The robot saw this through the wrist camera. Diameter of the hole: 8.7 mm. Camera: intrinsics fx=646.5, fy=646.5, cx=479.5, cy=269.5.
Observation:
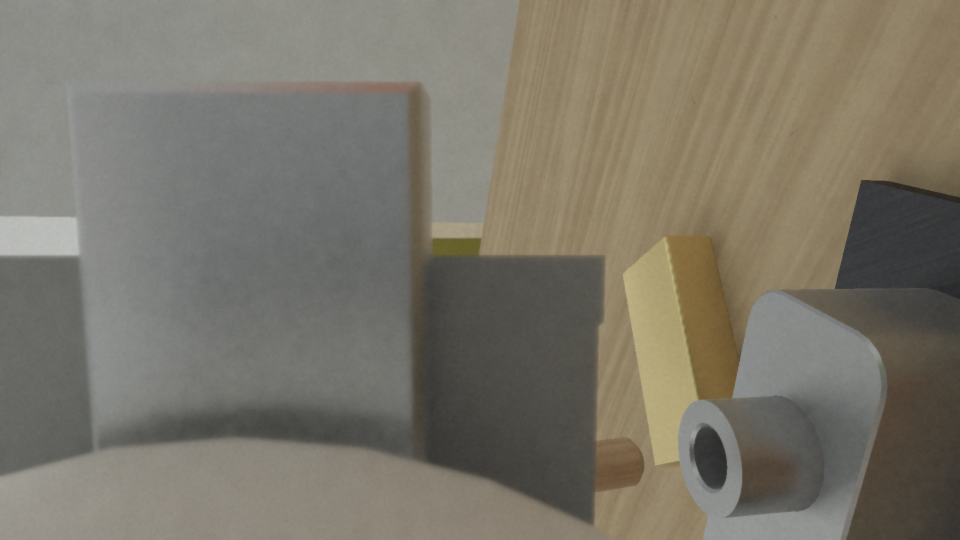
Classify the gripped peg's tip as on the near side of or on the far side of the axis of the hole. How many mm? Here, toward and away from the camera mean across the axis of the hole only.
3.8 mm to the far side
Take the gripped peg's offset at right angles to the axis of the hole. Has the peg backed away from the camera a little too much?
Yes
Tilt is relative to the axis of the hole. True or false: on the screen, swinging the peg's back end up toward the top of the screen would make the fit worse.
False
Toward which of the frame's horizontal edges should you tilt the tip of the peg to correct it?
Toward the bottom edge
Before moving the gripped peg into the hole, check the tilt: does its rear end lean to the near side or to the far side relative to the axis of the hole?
near side
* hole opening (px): [707, 457]
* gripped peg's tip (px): [635, 460]
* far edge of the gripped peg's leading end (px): [627, 460]
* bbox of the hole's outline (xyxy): [691, 426, 725, 489]
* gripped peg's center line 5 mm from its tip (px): [605, 464]
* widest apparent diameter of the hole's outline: 64 px
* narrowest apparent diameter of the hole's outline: 32 px
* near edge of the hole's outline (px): [724, 456]
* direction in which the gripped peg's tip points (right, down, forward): [0.95, -0.04, 0.32]
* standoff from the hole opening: 9.3 mm
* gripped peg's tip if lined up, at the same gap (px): [647, 461]
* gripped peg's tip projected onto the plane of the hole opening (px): [693, 456]
